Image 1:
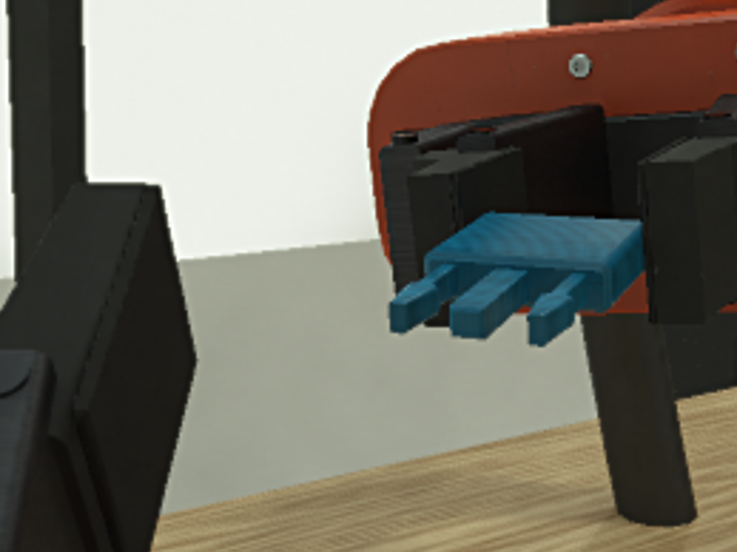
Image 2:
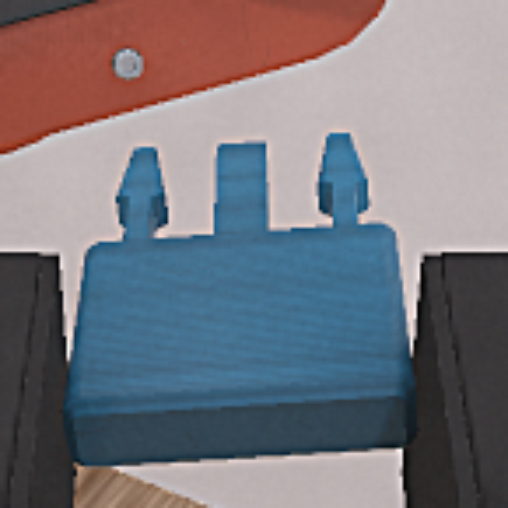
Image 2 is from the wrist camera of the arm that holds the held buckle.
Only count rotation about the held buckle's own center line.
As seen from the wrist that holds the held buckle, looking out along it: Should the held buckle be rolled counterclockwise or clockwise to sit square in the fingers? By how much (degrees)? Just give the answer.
5 deg clockwise
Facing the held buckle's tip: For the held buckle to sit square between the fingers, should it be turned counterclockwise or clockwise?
counterclockwise
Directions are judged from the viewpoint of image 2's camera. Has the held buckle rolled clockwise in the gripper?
no
